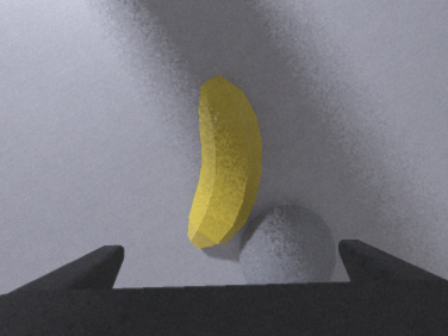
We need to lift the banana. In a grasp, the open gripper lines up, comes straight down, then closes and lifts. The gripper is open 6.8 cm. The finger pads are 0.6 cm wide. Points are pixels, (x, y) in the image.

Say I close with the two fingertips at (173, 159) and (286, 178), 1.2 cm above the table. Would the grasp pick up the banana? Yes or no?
Yes
